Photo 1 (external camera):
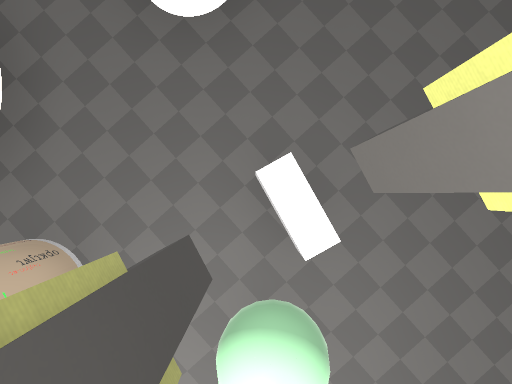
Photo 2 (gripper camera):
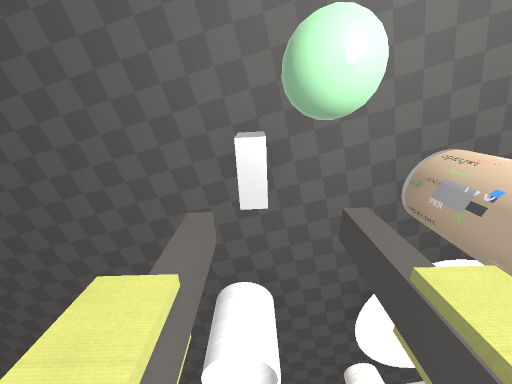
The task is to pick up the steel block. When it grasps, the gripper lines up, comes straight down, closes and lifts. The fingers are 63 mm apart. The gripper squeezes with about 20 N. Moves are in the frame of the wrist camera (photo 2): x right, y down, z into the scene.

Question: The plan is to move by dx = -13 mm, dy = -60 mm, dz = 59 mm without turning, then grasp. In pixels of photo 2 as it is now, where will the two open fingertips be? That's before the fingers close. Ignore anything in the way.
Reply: (213, 138) and (292, 136)

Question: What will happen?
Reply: It's held firmly, and lifts cleanly.
